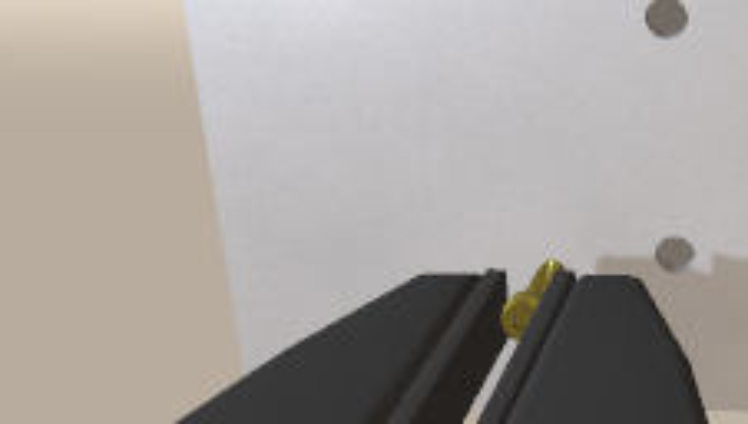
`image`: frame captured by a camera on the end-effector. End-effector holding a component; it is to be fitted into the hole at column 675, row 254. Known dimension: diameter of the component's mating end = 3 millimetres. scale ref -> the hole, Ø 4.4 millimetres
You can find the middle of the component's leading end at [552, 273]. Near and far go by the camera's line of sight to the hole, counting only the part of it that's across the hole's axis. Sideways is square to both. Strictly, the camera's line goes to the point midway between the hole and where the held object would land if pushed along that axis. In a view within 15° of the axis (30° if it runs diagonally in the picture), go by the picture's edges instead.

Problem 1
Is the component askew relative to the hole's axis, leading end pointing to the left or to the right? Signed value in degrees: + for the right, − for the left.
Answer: -0.4
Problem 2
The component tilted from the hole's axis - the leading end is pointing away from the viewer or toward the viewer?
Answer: away
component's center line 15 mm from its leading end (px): [531, 310]
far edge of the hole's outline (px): [667, 271]
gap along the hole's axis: 8 mm
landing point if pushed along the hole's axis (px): [567, 244]
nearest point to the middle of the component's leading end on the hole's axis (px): [666, 283]
